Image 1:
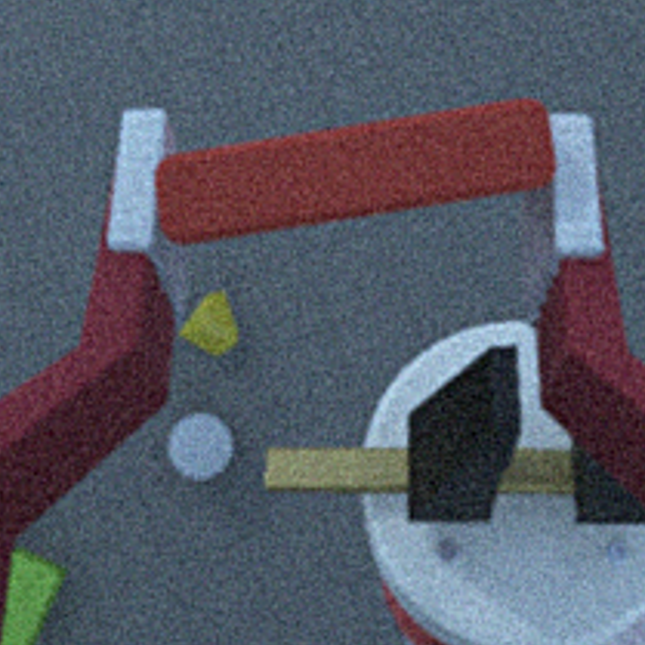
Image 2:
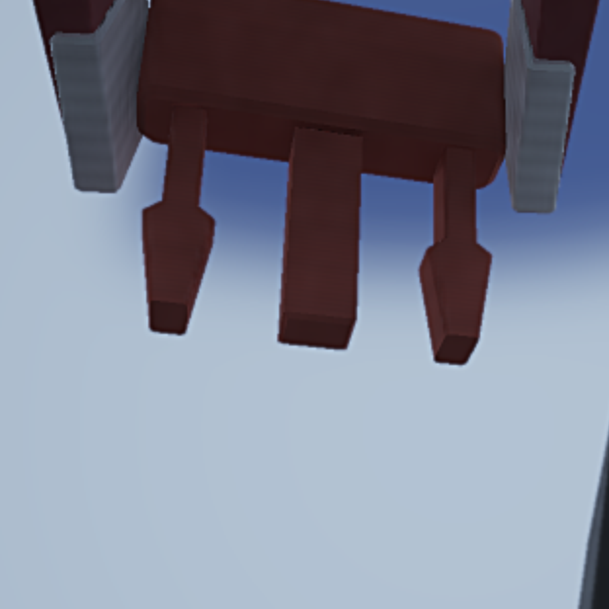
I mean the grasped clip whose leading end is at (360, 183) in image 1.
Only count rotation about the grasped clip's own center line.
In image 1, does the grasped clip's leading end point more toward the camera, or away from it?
Away

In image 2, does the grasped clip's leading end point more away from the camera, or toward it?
Toward

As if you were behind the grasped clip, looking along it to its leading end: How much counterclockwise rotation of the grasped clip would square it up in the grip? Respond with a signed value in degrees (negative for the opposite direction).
-10
